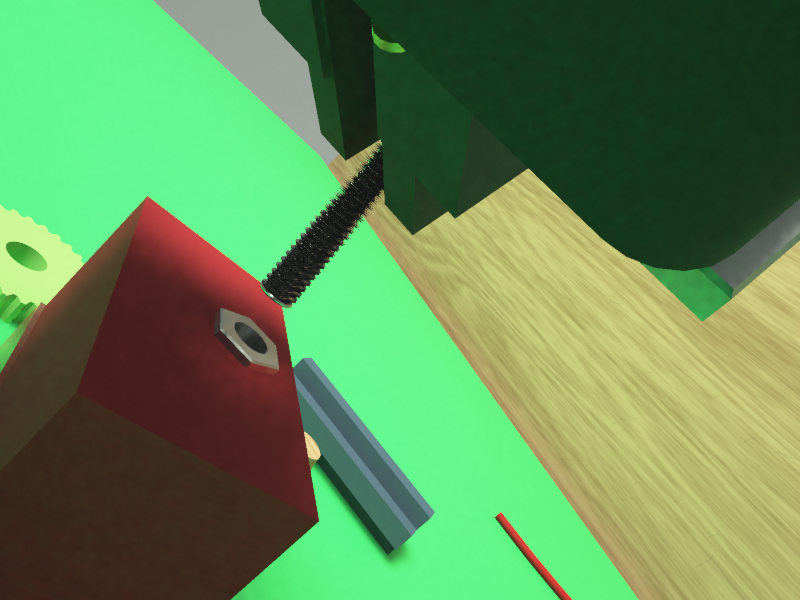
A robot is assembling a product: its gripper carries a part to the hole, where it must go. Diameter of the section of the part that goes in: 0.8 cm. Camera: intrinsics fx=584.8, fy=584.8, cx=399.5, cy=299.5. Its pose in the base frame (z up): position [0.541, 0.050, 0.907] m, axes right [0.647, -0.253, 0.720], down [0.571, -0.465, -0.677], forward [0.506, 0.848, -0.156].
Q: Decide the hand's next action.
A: Swing the part's top 5° down in the image and 2° toward the camera, pivoting on its tip. Shift the part 2 mm down in the image and 2 mm toward the camera. Then push it straight in.
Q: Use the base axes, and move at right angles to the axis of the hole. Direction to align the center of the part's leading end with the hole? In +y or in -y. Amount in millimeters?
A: -y, 2 mm
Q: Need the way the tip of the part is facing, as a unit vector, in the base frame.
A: [0.07, -0.07, -0.99]
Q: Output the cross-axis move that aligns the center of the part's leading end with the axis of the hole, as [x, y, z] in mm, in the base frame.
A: [1.7, -2.5, 0.0]
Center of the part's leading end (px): (275, 296)
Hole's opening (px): (251, 337)
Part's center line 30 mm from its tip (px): (374, 176)
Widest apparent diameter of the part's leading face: 40 px
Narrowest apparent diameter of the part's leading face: 10 px
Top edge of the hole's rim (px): (235, 322)
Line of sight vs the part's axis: 75°
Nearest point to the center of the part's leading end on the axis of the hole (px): (282, 306)
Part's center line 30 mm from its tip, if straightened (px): (385, 186)
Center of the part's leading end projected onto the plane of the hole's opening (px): (244, 326)
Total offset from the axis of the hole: 3 mm
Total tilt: 6°
